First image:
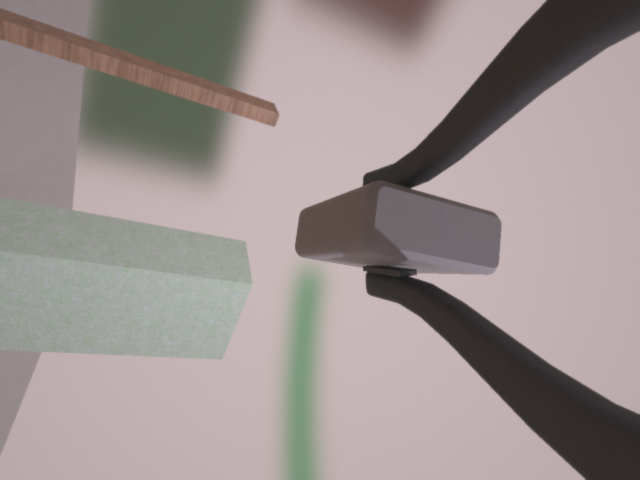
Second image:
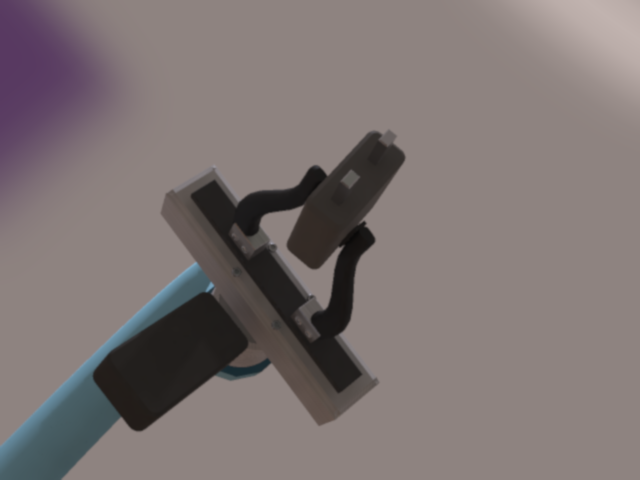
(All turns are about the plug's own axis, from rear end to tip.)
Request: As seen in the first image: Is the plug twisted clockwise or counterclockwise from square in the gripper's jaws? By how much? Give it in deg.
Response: clockwise, 12 deg
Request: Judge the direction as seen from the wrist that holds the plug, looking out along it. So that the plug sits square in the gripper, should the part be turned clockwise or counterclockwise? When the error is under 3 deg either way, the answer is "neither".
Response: counterclockwise
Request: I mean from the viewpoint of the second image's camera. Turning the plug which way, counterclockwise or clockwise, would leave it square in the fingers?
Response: clockwise
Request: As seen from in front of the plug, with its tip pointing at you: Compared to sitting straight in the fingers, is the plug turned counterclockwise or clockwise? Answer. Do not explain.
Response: counterclockwise
